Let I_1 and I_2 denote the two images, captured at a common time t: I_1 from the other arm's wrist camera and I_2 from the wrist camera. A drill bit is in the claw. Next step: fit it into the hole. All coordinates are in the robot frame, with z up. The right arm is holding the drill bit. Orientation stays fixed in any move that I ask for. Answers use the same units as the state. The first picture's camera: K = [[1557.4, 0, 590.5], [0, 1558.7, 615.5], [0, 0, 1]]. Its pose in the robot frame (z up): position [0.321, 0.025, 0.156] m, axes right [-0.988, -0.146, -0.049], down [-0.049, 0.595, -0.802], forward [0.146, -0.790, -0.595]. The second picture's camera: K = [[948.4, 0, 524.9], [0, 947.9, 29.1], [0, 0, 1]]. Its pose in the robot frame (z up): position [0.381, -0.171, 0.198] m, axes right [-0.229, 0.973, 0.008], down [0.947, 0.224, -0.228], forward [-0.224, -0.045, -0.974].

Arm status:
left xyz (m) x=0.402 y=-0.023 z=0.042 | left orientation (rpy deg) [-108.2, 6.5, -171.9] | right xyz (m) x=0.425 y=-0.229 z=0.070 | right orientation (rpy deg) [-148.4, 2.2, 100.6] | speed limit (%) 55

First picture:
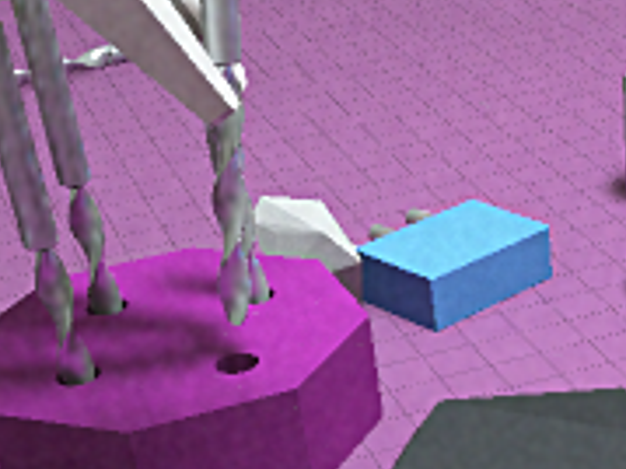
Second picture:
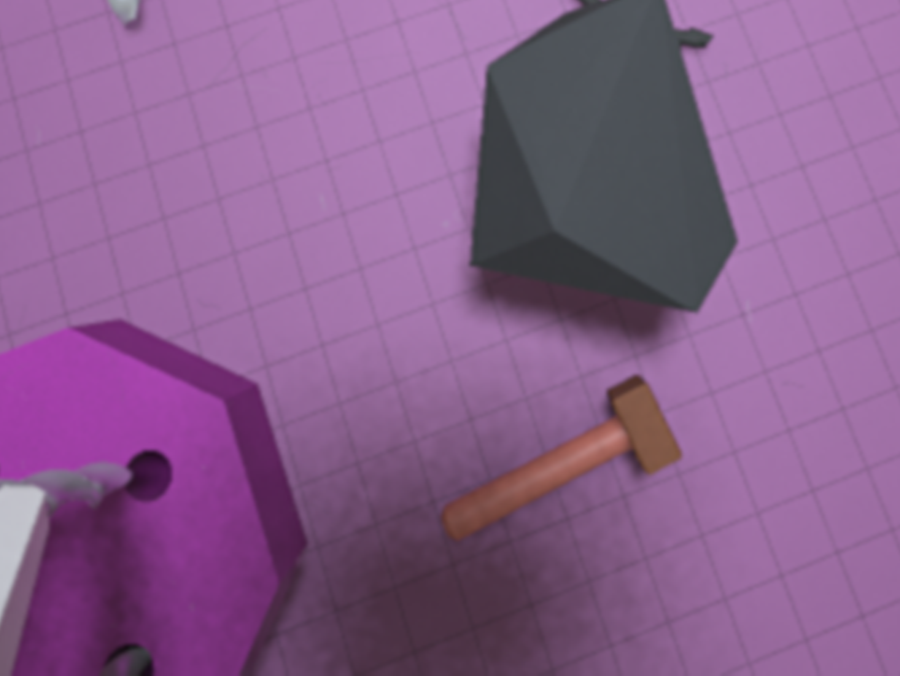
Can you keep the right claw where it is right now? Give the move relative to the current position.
x=0.000 y=0.000 z=0.000

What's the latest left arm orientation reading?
[-108.2, 6.5, -171.9]

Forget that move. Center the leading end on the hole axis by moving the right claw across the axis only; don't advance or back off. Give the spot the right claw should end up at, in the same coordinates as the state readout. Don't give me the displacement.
x=0.425 y=-0.226 z=0.070
